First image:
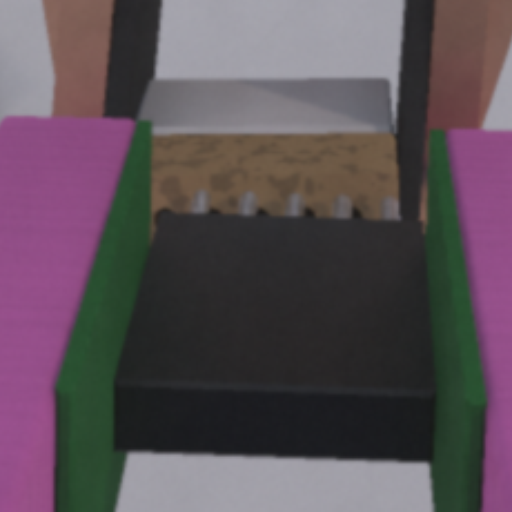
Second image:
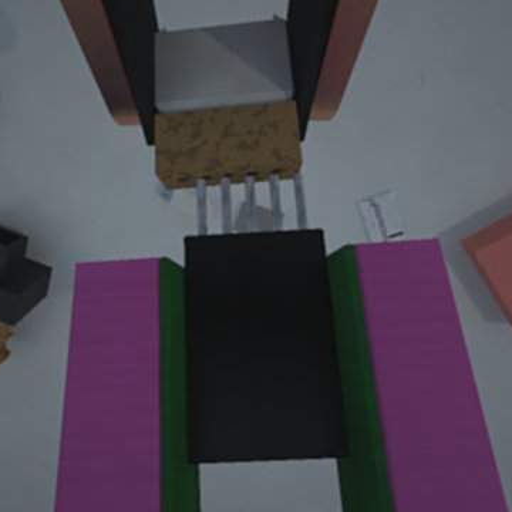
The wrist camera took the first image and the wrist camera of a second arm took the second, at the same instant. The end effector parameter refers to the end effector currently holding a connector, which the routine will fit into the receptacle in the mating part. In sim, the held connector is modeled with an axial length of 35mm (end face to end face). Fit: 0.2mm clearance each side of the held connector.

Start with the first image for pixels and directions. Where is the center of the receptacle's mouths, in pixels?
(257, 220)
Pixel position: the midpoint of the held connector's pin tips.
(295, 201)
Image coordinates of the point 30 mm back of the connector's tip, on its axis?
(277, 381)
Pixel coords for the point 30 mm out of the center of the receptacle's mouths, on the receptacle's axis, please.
(237, 403)
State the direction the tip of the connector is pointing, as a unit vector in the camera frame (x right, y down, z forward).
[0.02, -0.15, 0.99]
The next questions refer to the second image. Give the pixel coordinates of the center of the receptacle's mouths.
(229, 176)
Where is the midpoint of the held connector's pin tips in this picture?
(249, 177)
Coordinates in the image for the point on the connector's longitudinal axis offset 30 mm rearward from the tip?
(263, 405)
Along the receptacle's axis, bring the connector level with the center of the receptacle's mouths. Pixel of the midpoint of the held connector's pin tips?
(248, 169)
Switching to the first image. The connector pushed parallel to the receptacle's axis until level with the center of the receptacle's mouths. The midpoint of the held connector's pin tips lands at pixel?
(295, 195)
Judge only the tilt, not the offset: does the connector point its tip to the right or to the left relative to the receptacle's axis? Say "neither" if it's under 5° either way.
neither
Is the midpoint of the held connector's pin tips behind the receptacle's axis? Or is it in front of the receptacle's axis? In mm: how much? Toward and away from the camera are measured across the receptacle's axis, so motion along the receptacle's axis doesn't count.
in front, 2.2 mm
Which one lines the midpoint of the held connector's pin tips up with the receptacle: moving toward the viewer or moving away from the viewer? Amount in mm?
away, 2.2 mm
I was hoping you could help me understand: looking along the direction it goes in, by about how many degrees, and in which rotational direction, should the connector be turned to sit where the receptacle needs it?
2° counterclockwise
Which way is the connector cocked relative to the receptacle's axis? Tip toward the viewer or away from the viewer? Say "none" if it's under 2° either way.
none
